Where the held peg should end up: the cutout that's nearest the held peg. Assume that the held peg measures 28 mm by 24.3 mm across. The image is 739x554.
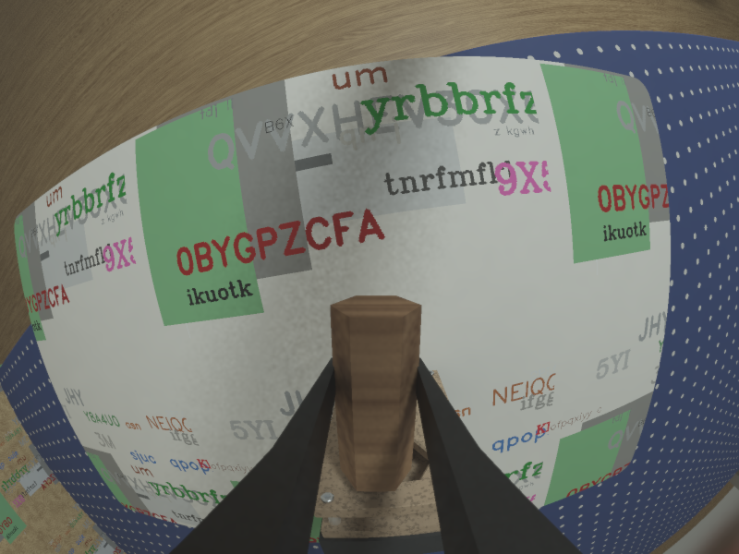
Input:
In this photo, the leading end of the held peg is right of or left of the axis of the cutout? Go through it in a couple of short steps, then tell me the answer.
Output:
Tip at (375, 469), cutout at (398, 459)
Gap along the axis ≈ 5.9 mm
Pushed straight in, it lands at (377, 478)
Its miss has a component of 23.3 px left
Scale that way ≈ 2.4 px/mm
Offset = 23.3 / 2.4 = 9.7 mm
Answer: left
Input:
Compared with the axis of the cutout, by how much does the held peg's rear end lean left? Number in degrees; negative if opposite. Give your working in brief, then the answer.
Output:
Tip at (375, 469)
50 mm back along its center line: (375, 359)
If it were straight, that would be at (360, 360)
The difference has a component of 15.2 px right
At about 3.12 px/mm, that's 15.2 / 3.12 = 4.9 mm
Its rear end leans asin(4.9 / 50) = 6° that way, so its tip points left
Answer: -6
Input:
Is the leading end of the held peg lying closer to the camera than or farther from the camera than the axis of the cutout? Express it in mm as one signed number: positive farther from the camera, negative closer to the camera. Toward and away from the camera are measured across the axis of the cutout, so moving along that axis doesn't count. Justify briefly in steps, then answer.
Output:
Tip at (375, 469), cutout at (398, 459)
Gap along the axis ≈ 5.9 mm
Pushed straight in, it lands at (377, 478)
Its miss has a component of 16.8 px closer to the camera
Scale that way ≈ 1.61 px/mm
Offset = 16.8 / 1.61 = 10.4 mm
Answer: -10.4
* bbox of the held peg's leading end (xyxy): [342, 449, 409, 491]
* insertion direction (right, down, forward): [0.10, 0.98, 0.19]
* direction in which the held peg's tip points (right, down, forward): [0.00, 0.98, 0.19]
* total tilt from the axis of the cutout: 6°
